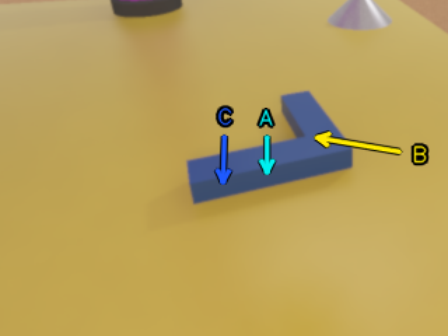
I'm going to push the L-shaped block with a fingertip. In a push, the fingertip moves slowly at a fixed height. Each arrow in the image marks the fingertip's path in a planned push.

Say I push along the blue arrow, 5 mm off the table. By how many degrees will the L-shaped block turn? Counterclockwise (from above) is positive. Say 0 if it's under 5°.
17
